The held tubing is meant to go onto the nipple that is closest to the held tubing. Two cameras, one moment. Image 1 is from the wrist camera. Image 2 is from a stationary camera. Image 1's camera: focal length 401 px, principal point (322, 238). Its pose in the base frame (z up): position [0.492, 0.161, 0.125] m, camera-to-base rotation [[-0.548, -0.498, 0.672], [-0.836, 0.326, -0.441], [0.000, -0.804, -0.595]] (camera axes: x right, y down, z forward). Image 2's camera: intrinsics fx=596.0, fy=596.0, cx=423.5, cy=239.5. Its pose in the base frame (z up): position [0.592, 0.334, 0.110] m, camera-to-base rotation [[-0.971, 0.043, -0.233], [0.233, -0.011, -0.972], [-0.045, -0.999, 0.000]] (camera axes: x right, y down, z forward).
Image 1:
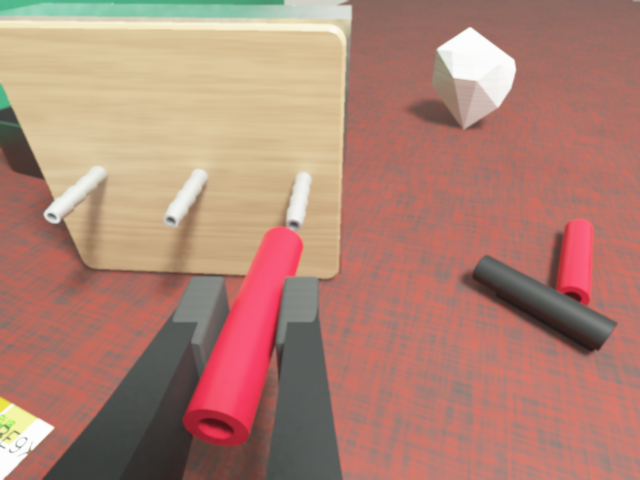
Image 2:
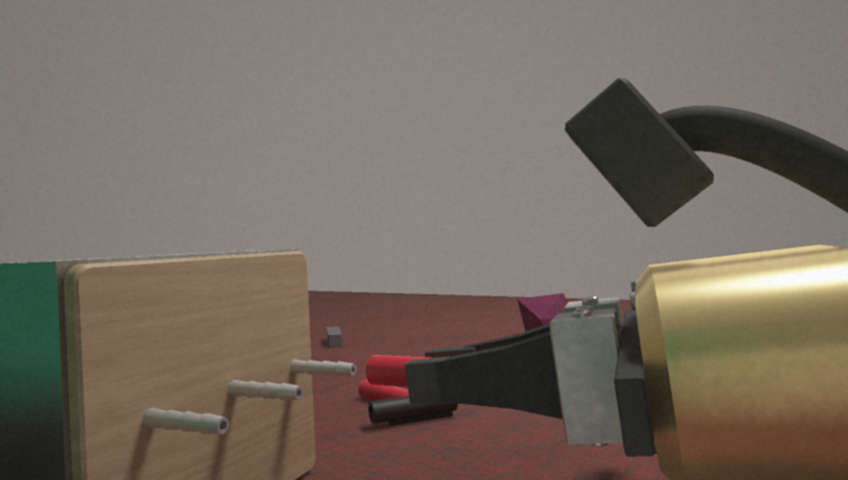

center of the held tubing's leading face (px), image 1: (283, 243)
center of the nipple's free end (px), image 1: (293, 225)
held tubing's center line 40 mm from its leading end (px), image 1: (231, 386)
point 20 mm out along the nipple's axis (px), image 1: (282, 276)
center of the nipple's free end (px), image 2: (353, 369)
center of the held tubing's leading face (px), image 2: (373, 369)
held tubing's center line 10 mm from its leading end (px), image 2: (397, 371)
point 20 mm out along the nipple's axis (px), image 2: (403, 372)
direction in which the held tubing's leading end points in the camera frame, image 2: [-0.88, 0.05, 0.46]
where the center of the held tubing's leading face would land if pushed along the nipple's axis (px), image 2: (351, 368)
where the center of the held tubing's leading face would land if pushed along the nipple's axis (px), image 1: (287, 223)

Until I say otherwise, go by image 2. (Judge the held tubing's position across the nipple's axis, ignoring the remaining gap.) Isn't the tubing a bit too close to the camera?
Yes

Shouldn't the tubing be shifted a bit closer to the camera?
No

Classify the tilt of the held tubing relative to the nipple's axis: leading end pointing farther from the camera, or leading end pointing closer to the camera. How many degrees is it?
farther, 4 degrees

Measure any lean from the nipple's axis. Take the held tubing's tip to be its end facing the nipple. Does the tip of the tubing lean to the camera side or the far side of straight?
It leans to the far side, by 4°.
